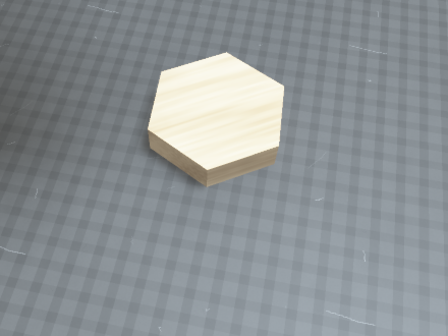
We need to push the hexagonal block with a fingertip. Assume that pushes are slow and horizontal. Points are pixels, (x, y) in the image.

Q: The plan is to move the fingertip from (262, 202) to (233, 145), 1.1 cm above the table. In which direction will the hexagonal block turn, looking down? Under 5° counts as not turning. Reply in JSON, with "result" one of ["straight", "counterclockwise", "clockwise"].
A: {"result": "straight"}
